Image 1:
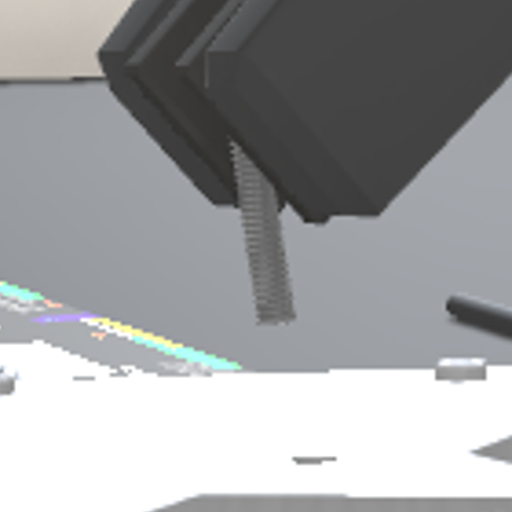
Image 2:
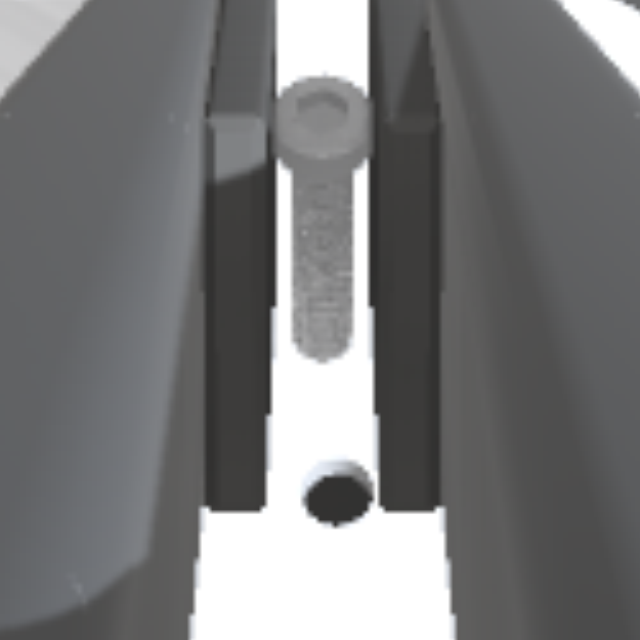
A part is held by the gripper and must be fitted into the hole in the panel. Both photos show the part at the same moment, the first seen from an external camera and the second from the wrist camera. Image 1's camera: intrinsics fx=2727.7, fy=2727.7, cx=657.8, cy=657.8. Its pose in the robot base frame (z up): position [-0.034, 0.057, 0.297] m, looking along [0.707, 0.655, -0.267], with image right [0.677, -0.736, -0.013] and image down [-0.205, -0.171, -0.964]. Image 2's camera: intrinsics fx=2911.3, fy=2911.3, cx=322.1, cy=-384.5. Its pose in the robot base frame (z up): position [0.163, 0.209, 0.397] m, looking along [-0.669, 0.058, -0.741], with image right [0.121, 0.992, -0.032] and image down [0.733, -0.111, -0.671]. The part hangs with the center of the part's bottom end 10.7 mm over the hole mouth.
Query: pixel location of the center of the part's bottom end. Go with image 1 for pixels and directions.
(277,321)
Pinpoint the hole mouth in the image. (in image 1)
(313,459)
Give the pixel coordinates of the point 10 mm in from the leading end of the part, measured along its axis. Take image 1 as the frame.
(255,185)
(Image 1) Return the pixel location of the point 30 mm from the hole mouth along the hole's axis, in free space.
(293,51)
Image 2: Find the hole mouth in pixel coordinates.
(337,491)
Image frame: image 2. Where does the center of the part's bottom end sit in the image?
(322,338)
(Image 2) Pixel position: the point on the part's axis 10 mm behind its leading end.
(322,214)
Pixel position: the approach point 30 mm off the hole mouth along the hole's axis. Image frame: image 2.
(317,181)
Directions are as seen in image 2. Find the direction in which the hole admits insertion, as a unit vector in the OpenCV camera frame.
[0.03, 0.67, 0.74]
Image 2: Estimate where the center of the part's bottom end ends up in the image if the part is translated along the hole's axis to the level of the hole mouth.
(329,439)
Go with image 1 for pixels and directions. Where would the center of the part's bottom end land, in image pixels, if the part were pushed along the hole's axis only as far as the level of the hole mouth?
(284,465)
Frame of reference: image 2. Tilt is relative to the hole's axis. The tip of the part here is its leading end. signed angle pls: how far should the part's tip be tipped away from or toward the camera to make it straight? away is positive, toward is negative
+6°
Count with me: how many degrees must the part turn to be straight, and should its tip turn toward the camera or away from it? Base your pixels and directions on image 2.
6 degrees, away from the camera.
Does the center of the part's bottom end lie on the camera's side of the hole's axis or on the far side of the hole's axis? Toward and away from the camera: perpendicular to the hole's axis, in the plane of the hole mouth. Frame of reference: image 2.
far side
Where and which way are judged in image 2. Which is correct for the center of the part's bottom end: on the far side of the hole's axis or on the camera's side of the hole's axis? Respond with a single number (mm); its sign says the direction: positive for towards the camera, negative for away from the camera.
-2.9
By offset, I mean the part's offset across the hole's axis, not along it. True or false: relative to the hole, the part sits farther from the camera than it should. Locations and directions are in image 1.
False
